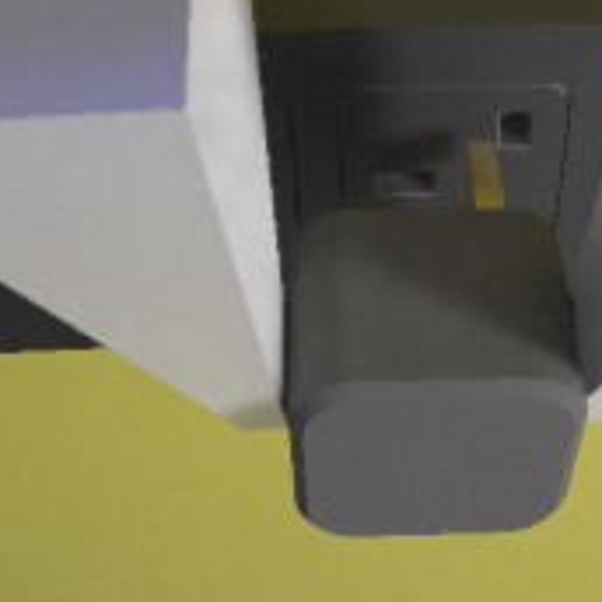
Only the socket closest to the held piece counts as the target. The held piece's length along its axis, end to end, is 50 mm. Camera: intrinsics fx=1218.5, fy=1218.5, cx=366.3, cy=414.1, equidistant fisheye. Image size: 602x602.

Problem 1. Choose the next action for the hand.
Shift the held piece 6.3 mm right. Then guide it straight in.
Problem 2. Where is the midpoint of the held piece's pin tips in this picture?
(414, 205)
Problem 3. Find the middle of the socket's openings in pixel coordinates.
(452, 182)
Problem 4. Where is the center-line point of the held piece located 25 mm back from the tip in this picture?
(424, 326)
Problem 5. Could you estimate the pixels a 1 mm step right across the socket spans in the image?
6.2
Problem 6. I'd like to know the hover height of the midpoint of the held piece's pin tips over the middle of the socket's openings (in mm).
4.5
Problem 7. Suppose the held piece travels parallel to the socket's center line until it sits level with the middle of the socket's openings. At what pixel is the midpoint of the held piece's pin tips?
(413, 185)
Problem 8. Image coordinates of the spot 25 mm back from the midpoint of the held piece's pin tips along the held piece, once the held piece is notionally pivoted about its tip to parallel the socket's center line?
(424, 326)
